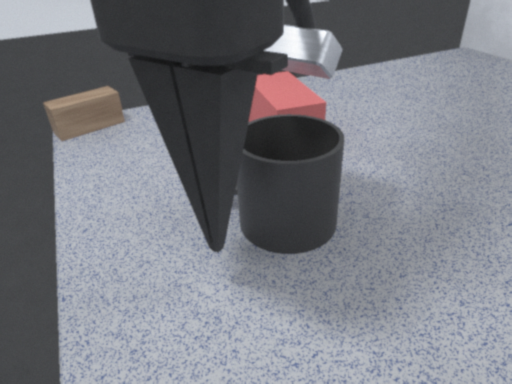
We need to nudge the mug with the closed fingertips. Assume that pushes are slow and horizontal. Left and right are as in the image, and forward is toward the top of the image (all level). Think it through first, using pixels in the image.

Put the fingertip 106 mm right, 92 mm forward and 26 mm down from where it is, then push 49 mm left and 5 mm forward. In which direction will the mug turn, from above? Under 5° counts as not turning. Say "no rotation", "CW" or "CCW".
Center of mass: (281, 187)
Path: (348, 197) to (291, 195)
Looking along the push, its line passes 29 mm right of the center of mass.
Pushing on the right turns it counterclockwise.
Answer: CCW
